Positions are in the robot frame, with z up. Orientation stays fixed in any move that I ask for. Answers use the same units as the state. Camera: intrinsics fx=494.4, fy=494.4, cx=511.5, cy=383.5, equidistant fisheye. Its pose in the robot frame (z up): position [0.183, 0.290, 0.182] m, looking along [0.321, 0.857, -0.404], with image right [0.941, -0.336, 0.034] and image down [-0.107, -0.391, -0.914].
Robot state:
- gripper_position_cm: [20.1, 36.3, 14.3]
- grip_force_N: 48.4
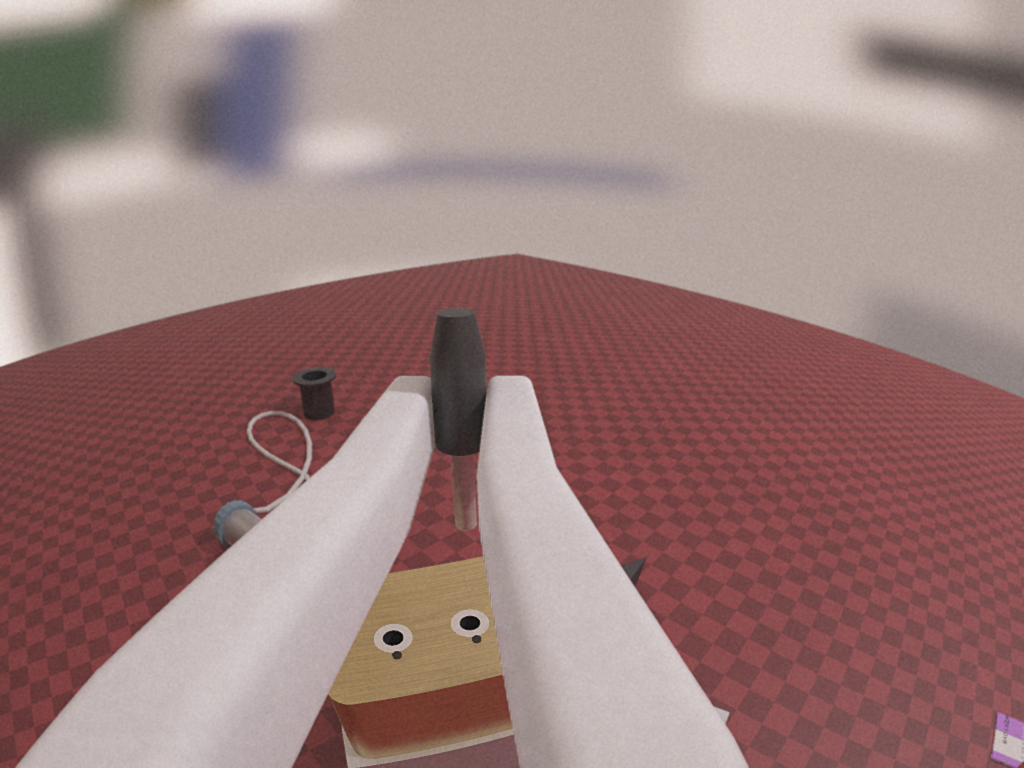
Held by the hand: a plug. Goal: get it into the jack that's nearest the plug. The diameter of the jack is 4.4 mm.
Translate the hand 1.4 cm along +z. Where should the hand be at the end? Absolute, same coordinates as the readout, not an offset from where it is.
[20.1, 36.3, 15.7]
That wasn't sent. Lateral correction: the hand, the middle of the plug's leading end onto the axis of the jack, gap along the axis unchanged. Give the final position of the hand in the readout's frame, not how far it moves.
[20.0, 36.1, 14.3]
